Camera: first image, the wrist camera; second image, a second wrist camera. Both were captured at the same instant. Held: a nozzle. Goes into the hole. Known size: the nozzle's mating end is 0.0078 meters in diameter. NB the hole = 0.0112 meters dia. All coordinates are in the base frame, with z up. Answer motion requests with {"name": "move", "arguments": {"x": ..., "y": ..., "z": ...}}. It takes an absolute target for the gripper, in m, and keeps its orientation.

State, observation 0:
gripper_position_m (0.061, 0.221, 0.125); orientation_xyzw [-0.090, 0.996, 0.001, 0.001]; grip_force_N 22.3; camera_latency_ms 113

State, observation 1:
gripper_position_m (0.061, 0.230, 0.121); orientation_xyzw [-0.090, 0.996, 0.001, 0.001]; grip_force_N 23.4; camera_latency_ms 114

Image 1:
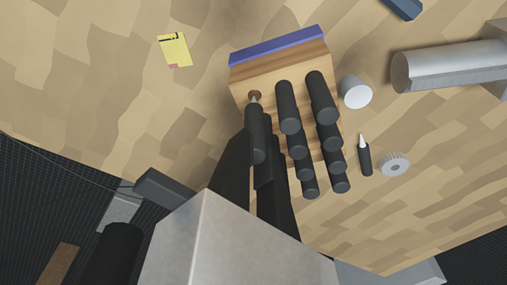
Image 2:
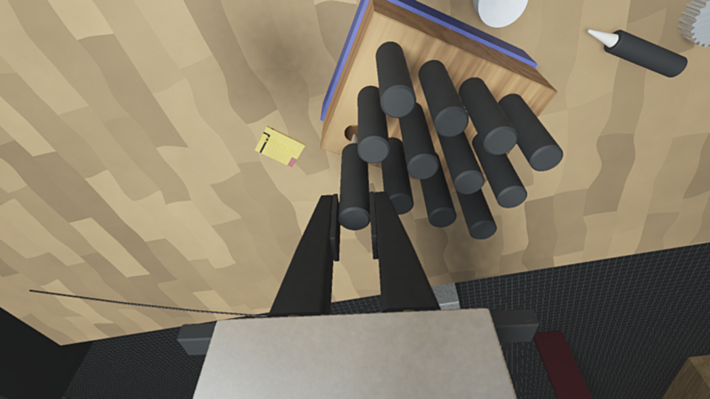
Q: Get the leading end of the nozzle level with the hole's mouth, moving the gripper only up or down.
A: {"name": "move", "arguments": {"x": 0.061, "y": 0.230, "z": 0.121}}
